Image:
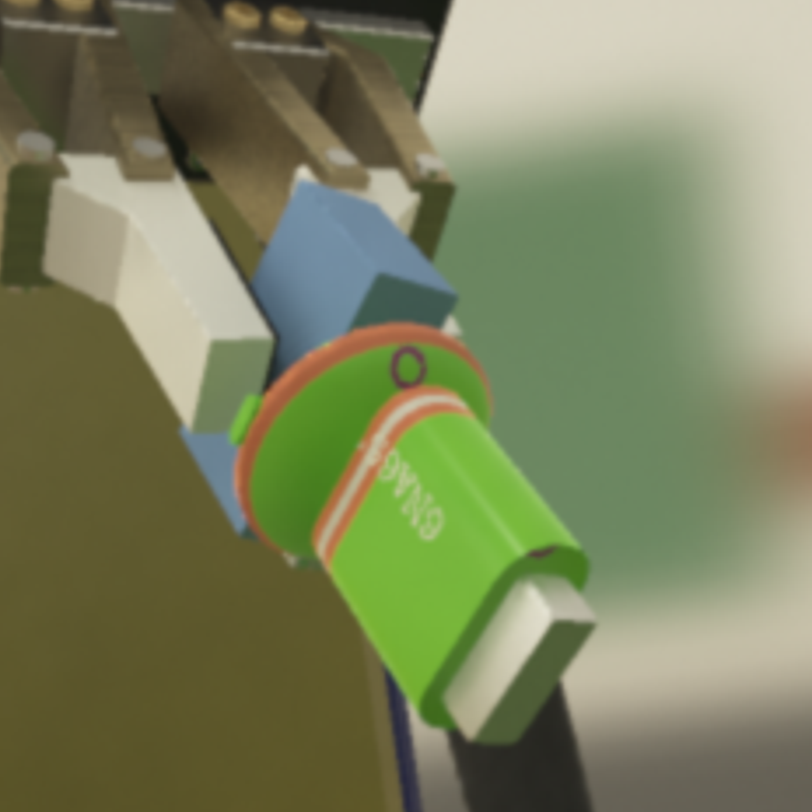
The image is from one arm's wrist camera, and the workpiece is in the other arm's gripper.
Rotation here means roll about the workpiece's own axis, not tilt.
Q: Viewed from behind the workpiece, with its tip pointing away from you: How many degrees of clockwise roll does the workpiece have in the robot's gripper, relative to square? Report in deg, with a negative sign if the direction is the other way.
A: -15.5
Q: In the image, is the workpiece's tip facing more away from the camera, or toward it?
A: toward
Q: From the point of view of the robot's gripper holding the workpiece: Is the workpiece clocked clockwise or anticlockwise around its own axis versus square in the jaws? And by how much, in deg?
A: anticlockwise, 15.5°
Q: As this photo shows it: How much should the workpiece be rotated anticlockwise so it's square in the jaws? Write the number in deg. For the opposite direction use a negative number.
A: 15.5
